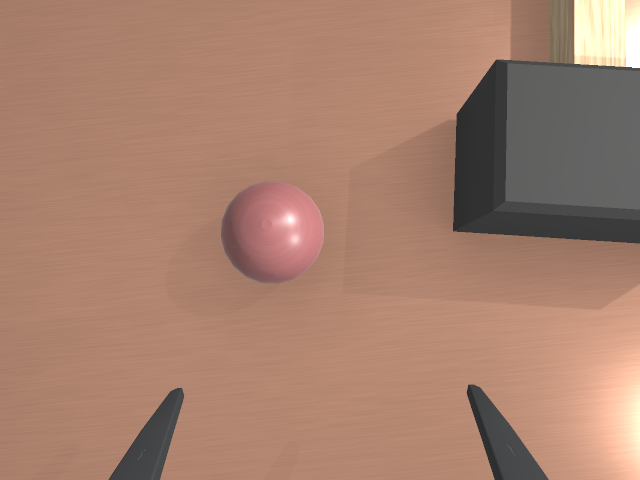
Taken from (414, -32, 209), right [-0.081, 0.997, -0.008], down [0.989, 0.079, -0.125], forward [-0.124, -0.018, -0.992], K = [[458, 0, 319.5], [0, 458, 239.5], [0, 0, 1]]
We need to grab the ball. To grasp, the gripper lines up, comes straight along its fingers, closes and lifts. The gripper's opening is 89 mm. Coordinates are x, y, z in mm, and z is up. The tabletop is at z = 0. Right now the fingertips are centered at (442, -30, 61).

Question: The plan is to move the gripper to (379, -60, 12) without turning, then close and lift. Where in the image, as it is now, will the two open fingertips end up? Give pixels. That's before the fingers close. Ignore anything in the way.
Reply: (166, 215) and (369, 212)

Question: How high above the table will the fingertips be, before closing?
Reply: 12 mm

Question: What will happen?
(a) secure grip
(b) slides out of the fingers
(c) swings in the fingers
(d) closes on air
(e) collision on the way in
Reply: a

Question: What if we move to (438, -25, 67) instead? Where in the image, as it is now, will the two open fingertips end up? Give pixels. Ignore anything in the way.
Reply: (193, 382) and (488, 378)

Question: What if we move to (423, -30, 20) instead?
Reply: (219, 323) and (437, 320)
